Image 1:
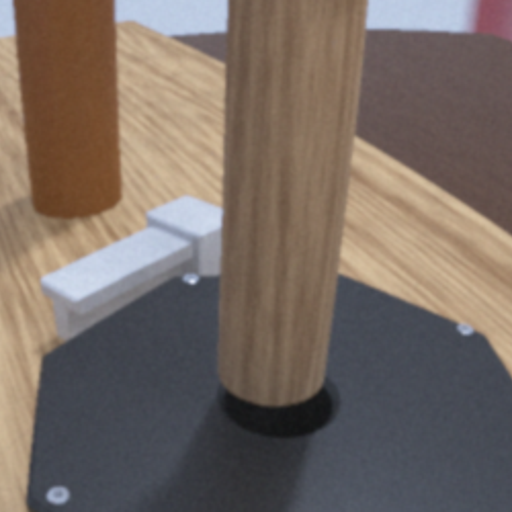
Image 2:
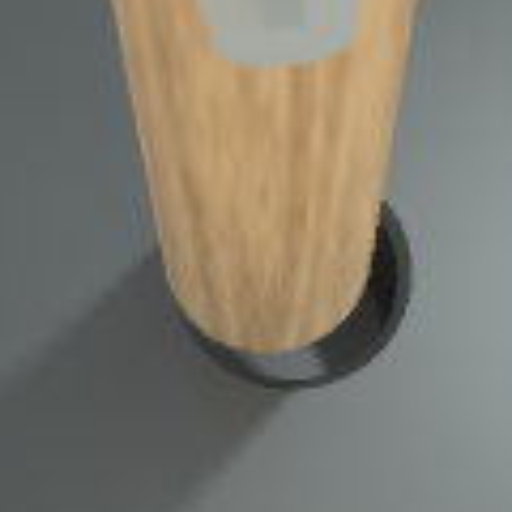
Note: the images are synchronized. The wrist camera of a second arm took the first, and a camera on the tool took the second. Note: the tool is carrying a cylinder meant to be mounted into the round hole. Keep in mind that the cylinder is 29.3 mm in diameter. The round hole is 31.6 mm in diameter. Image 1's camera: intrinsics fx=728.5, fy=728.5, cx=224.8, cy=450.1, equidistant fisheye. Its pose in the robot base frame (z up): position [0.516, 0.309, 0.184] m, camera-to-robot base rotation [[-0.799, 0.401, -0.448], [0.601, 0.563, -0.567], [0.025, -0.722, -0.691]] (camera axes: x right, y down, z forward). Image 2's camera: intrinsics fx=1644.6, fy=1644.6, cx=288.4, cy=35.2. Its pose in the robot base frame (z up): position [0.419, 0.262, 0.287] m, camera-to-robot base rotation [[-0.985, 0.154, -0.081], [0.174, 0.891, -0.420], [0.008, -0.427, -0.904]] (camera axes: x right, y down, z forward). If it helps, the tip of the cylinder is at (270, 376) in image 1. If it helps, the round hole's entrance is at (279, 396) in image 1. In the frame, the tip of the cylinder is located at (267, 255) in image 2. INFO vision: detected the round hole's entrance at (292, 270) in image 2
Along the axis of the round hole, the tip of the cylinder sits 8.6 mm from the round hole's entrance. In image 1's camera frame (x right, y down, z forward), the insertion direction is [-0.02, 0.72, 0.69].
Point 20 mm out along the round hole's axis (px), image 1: (284, 338)
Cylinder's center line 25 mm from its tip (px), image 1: (276, 299)
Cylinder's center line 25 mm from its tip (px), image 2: (266, 195)
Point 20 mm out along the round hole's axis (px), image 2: (293, 226)
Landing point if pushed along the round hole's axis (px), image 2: (267, 272)
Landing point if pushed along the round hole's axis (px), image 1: (268, 400)

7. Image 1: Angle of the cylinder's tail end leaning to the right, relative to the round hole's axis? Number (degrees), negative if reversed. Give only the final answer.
0

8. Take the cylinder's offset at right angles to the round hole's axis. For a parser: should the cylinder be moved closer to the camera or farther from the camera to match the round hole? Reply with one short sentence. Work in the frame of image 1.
It should be moved farther from the camera.

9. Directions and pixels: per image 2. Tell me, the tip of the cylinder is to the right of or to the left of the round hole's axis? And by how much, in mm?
3.6 mm left

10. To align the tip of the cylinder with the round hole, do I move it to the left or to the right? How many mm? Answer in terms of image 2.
3.6 mm right
